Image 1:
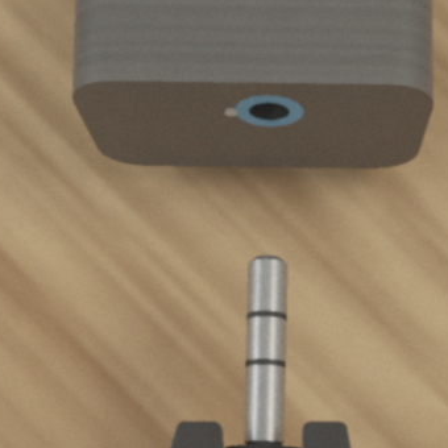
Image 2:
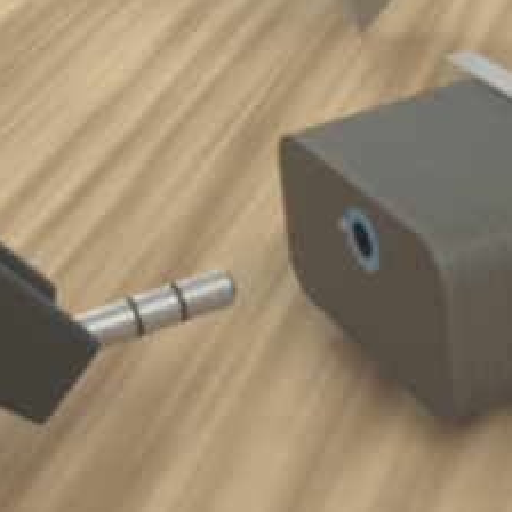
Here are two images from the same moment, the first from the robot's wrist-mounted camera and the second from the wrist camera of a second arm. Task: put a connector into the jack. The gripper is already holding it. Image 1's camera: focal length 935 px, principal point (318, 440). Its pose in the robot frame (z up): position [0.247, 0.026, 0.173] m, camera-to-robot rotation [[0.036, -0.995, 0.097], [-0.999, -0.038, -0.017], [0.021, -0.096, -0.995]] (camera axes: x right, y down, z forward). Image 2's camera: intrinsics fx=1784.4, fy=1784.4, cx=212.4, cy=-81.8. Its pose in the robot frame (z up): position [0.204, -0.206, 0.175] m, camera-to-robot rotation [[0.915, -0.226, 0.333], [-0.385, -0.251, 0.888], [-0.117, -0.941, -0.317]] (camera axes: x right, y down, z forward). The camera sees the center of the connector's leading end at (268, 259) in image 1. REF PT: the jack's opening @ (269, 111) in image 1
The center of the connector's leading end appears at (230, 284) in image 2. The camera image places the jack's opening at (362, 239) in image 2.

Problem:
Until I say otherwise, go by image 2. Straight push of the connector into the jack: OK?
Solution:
Yes. It's lined up and straight, so slide it straight in.
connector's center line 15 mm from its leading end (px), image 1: (265, 352)
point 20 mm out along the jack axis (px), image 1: (268, 232)
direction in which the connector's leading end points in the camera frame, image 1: [0.02, -1.00, 0.09]
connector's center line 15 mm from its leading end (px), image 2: (144, 313)
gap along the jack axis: 24.3 mm
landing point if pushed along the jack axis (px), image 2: (362, 239)
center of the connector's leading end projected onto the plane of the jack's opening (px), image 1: (269, 111)
